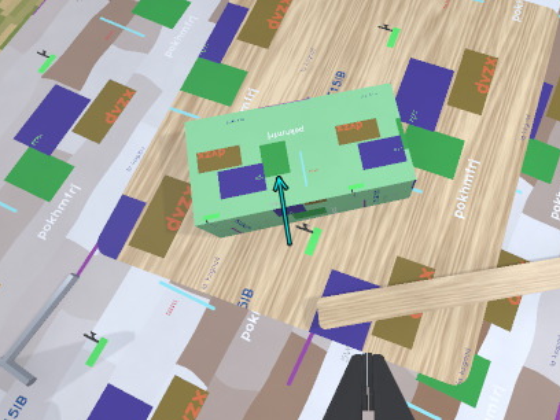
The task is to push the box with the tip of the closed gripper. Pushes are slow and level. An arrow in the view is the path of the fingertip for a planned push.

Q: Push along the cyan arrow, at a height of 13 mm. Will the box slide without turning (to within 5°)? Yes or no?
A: No
